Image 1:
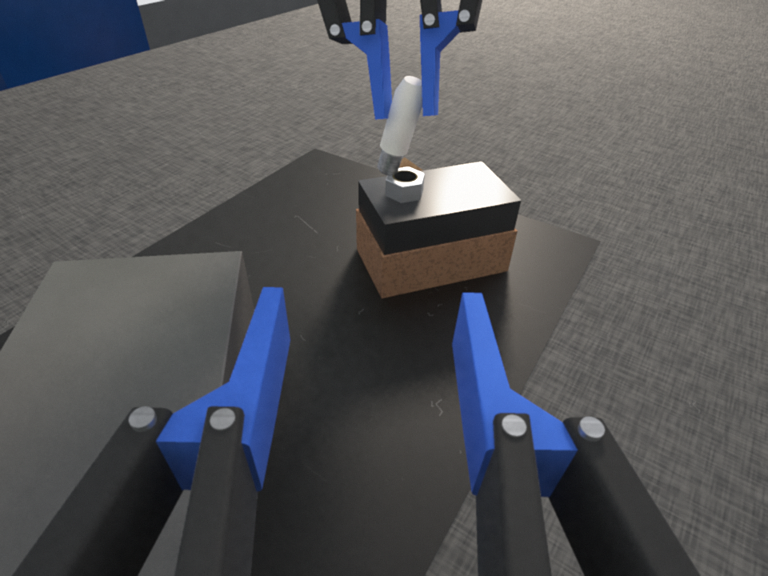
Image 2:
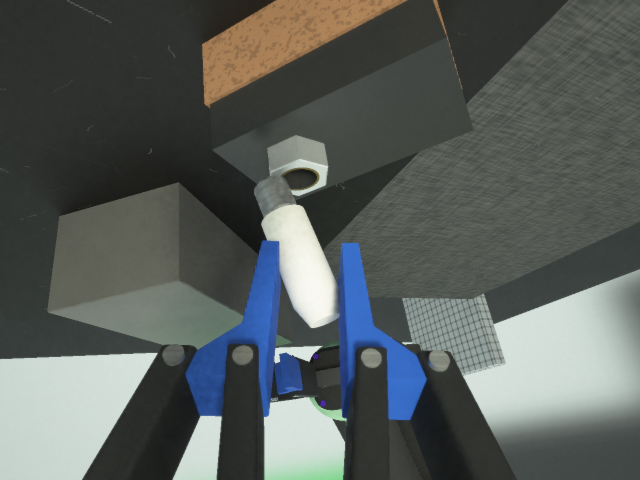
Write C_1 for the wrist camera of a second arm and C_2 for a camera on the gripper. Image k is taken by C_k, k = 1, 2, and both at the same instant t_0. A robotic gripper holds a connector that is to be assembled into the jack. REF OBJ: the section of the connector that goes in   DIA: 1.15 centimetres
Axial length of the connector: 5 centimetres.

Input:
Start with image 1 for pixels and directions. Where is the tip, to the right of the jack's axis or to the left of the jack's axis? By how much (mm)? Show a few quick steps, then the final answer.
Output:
Tip at (386, 171), jack at (405, 176)
Gap along the axis ≈ 1.1 mm
Pushed straight in, it lands at (386, 173)
Its miss has a component of 18.7 px to the left
Scale that way ≈ 1.87 px/mm
Offset = 18.7 / 1.87 = 10.0 mm
Answer: Left, 10.0 mm
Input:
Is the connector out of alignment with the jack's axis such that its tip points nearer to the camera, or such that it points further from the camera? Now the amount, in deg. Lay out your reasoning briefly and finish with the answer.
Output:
Tip at (386, 171)
30 mm back along its center line: (402, 119)
If it were straight, that would be at (388, 116)
The difference has a component of 1.1 px nearer to the camera
At about 0.81 px/mm, that's 1.1 / 0.81 = 1.4 mm
Its rear end leans asin(1.4 / 30) = 3° that way, so its tip points further from the camera
Answer: Further, 3°
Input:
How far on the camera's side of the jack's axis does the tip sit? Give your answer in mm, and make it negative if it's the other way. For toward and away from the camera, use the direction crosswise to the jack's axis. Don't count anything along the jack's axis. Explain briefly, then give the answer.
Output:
Image 1: tip at (386, 171), jack at (405, 176)
Image 2: tip at (268, 183), jack at (299, 179)
Let g be the gap along the axis, d the offset away from image 1's camera, and s the offset to the right in image 1
s ≈ -10.0 mm
In image 1 it looks 2.2 mm out along the axis: 0.88 g + 0.48 d + 0.01 s = 2.2
In image 2 it looks -0.2 mm out along the axis: 0.84 g - 0.55 d - 0.04 s = -0.2
Solving: g = 1.1 mm, d = 2.8 mm
Answer: -2.8
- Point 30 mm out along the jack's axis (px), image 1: (408, 121)
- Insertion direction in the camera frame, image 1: [-0.02, 0.75, 0.66]
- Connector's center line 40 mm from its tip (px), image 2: (313, 290)
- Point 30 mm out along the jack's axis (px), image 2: (311, 260)
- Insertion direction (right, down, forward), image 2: [-0.14, -0.90, 0.42]
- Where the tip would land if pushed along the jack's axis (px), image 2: (268, 180)
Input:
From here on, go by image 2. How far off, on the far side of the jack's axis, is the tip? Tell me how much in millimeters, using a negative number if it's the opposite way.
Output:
-1.7
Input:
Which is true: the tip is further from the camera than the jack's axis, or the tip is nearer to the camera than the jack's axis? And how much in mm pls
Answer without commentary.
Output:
Nearer, 1.7 mm
